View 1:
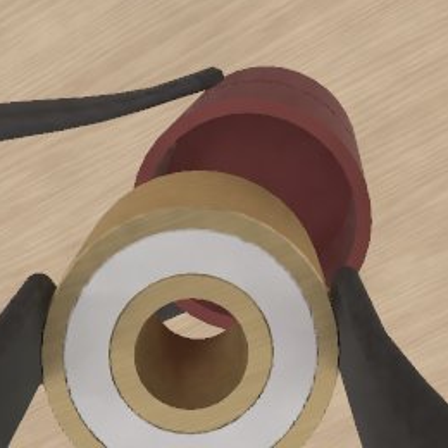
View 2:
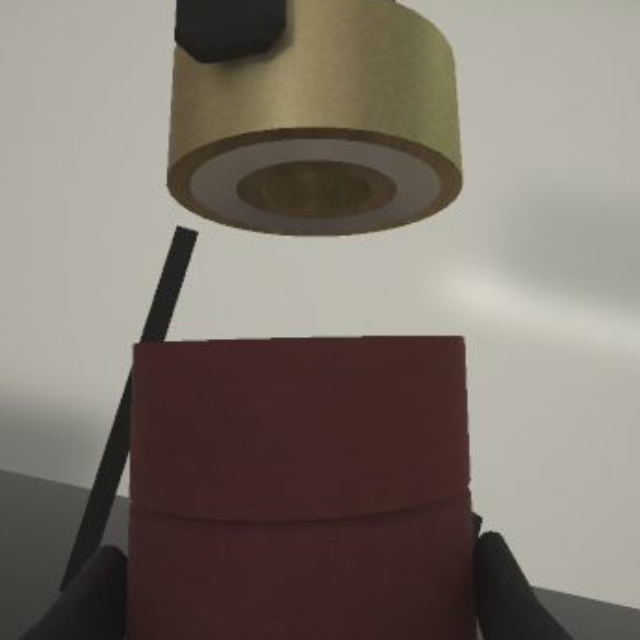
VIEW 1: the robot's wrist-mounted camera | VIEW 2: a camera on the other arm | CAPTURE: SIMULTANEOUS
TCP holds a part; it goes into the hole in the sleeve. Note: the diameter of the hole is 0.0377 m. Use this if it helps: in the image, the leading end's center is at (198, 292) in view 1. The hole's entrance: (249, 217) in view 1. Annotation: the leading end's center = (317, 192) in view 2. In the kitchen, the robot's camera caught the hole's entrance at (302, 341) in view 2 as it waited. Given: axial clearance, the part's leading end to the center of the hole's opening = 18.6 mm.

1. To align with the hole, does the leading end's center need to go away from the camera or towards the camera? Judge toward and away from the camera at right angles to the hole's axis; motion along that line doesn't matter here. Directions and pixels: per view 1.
towards
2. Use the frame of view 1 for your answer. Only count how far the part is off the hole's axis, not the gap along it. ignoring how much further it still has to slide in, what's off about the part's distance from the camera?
it's too far
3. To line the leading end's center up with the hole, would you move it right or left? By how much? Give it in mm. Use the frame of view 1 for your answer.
3.9 mm right
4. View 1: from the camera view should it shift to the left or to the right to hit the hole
to the right
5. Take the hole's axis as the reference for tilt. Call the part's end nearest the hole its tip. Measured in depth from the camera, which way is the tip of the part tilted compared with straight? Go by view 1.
Away from the camera
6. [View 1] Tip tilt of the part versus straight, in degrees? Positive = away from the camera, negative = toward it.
+5°
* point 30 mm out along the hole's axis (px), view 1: (224, 303)
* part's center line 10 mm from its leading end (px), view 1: (194, 326)
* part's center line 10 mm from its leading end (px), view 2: (316, 121)
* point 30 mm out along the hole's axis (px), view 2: (300, 124)
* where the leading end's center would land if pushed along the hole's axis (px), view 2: (319, 339)
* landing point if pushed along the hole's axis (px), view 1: (218, 241)
